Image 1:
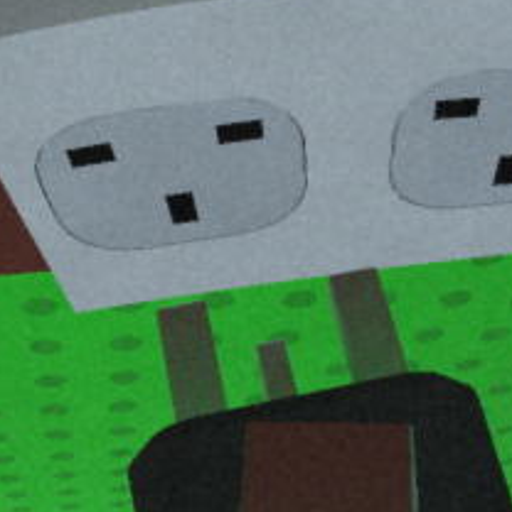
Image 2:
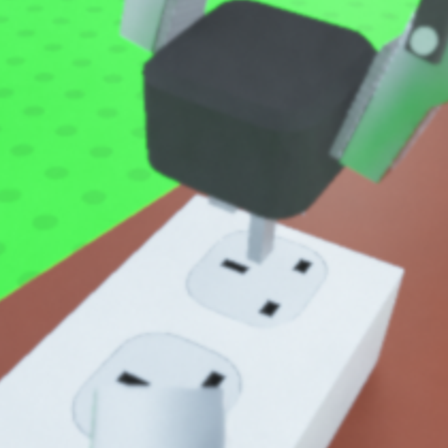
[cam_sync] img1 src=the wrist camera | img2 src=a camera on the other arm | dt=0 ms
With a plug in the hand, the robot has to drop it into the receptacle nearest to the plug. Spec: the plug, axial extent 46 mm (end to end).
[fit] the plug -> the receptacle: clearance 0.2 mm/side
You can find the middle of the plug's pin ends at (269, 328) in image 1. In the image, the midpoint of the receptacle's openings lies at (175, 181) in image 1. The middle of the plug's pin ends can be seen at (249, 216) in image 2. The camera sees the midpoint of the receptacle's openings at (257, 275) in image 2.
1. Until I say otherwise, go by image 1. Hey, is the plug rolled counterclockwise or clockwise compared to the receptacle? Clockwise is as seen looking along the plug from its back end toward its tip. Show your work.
Across its tip, its midline runs from (167, 349) to (368, 308)
Matched to the receptacle, that would run from (168, 351) to (368, 306)
So it's rolled about 3° clockwise
Answer: clockwise

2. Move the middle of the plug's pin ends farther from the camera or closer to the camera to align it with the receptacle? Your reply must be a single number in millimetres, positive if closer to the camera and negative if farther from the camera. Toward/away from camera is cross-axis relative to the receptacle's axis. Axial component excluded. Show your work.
Image 1: tip at (269, 328), receptacle at (175, 181)
Image 2: tip at (249, 216), receptacle at (257, 275)
Let g be the gap along the axis, d the offset away from image 1's camera, and s the offset to the right in image 1
s ≈ 11.4 mm
In image 1 it looks 21.0 mm out along the axis: 0.79 g + 0.61 d - 0.03 s = 21.0
In image 2 it looks -3.8 mm across the axis (right is positive): -0.89 d - 0.45 s = -3.8
Solving: g = 28.2 mm, d = -1.5 mm
Answer: -1.5

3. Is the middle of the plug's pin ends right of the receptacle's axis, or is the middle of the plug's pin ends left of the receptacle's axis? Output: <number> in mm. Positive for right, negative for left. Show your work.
Tip at (269, 328), receptacle at (175, 181)
Gap along the axis ≈ 28.1 mm
Pushed straight in, it lands at (248, 167)
Its miss has a component of 74.5 px right
Scale that way ≈ 6.52 px/mm
Offset = 74.5 / 6.52 = 11.4 mm
Answer: +11.4

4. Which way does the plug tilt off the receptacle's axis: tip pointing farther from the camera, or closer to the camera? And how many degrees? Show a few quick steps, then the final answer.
Tip at (269, 328)
10 mm back along its center line: (284, 392)
If it were straight, that would be at (277, 394)
The difference has a component of 0.8 px closer to the camera
At about 2.91 px/mm, that's 0.8 / 2.91 = 0.3 mm
Its back end leans asin(0.3 / 10) = 2° that way, so its tip points farther from the camera
Answer: 2° farther
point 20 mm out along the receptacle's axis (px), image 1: (182, 291)
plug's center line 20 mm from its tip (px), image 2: (254, 152)
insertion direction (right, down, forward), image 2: [-0.02, 0.71, 0.71]
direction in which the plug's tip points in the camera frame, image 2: [0.01, 0.64, 0.77]
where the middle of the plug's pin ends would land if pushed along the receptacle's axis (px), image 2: (240, 298)

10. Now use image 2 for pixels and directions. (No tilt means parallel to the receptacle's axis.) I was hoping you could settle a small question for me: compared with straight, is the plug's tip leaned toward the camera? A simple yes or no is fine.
No

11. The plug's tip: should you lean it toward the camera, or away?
toward
